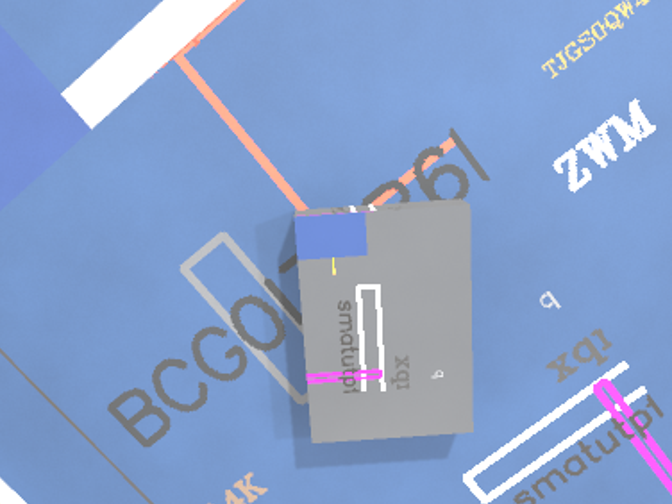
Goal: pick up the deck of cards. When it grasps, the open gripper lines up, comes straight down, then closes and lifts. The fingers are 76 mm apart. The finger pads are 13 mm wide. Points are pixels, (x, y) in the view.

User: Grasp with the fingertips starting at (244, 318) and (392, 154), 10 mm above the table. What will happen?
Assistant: It slips out as the fingers close.
